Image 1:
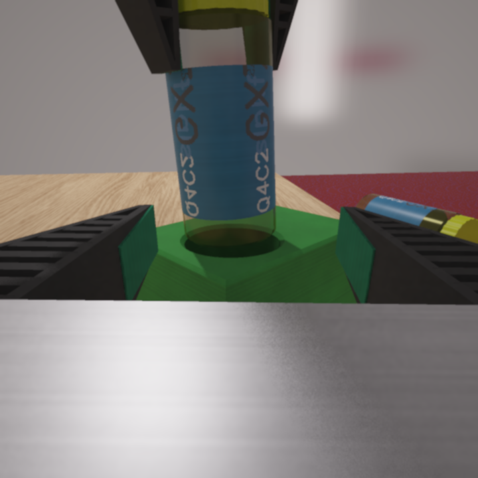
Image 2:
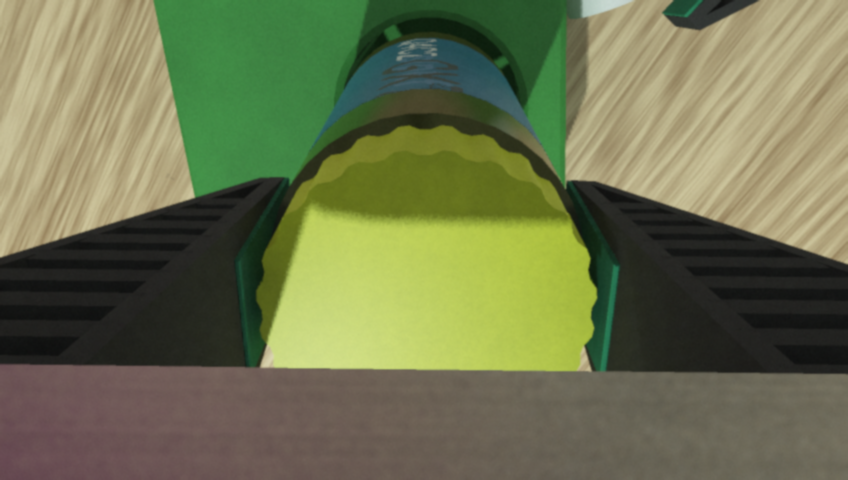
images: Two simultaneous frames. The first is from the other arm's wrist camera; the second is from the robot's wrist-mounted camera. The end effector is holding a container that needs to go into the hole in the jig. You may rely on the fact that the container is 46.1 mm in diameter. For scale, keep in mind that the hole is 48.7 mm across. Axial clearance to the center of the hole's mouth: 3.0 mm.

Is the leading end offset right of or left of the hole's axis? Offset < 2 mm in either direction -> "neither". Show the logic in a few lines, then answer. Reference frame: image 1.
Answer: Leading end at [230, 231], hole at [232, 238]
Gap along the axis ≈ 3.0 mm
Pushed straight in, it lands at [230, 237]
Its miss has a component of 1.6 px left
Scale that way ≈ 1.96 px/mm
Offset = 1.6 / 1.96 = 0.8 mm
Answer: neither
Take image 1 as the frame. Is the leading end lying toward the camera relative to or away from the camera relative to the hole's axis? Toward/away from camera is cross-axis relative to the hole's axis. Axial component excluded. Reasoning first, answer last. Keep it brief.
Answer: Image 1: leading end at [230, 231], hole at [232, 238]
Image 2: leading end at [428, 120], hole at [430, 111]
Let g be the gap along the axis, d the offset away from image 1's camera, and s the offset to the right in image 1
s ≈ -0.8 mm
In image 1 it looks 3.3 mm out along the axis: 0.95 g + 0.33 d = 3.3
In image 2 it looks 2.3 mm out along the axis: 0.23 g + 0.91 d - 0.35 s = 2.3
Solving: g = 3.0 mm, d = 1.5 mm
Answer: away
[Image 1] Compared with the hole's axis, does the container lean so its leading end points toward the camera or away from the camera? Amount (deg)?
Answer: 2° away
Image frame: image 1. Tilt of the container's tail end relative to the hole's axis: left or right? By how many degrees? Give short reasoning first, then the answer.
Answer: Leading end at [230, 231]
50 mm back along its center line: [223, 129]
If it were straight, that would be at [229, 129]
The difference has a component of 6.2 px left
At about 2.17 px/mm, that's 6.2 / 2.17 = 2.9 mm
Its tail end leans asin(2.9 / 50) = 3° that way, so its leading end points right
Answer: 3° left
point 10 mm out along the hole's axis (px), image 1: [232, 219]
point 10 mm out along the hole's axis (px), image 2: [427, 120]
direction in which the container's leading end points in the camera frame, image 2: [0.01, -0.39, 0.92]
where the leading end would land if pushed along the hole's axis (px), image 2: [429, 117]
